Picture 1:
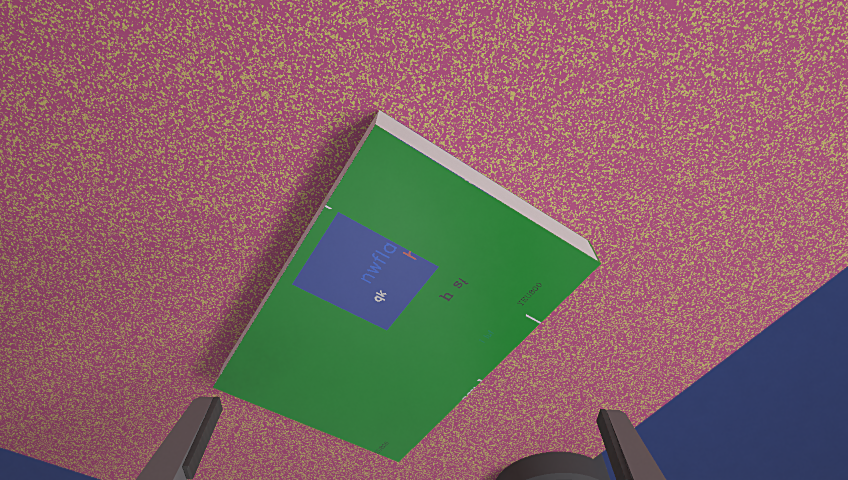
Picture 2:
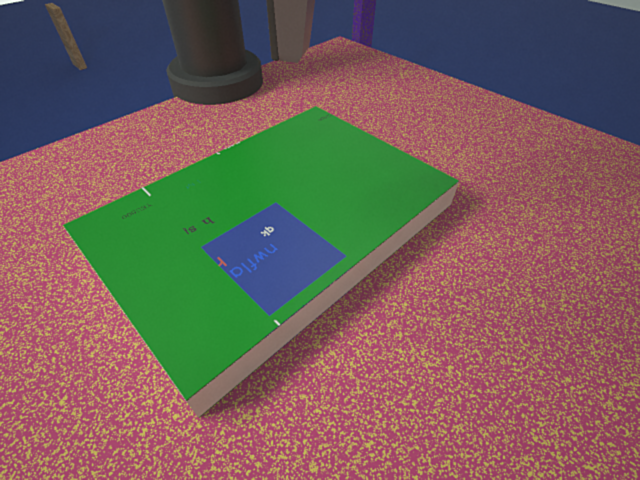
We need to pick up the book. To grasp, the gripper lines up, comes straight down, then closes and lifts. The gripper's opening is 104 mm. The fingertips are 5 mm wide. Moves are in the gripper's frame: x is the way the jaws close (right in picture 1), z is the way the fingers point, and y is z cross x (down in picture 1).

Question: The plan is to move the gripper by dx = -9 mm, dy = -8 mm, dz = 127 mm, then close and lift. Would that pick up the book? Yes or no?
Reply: No

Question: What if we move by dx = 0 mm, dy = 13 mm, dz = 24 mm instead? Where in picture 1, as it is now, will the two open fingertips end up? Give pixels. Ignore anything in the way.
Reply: (254, 370) and (569, 381)

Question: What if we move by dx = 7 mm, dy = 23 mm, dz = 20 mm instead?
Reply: (274, 401) and (585, 411)

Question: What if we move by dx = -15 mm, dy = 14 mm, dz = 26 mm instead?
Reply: (210, 365) and (520, 375)
